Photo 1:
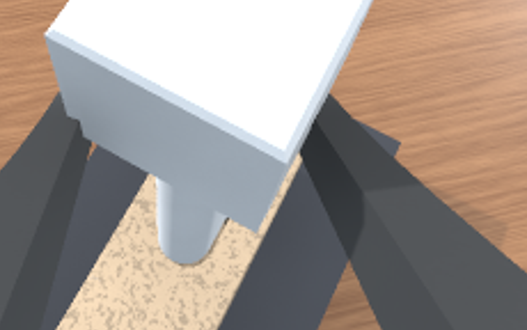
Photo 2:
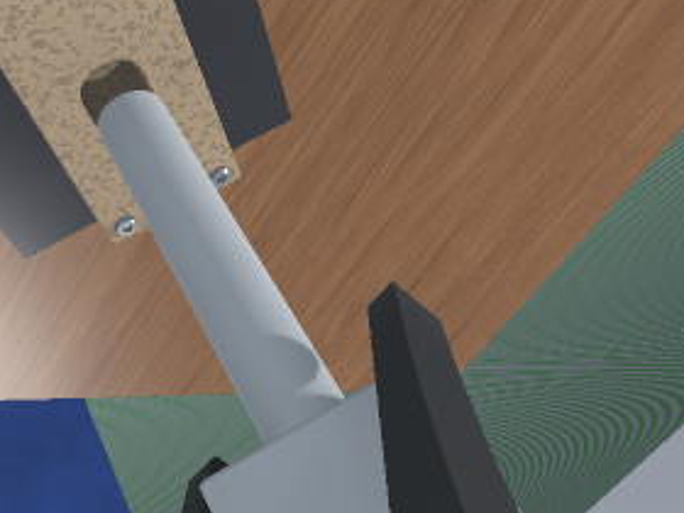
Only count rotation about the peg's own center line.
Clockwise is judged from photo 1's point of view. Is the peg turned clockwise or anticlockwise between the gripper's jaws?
Clockwise
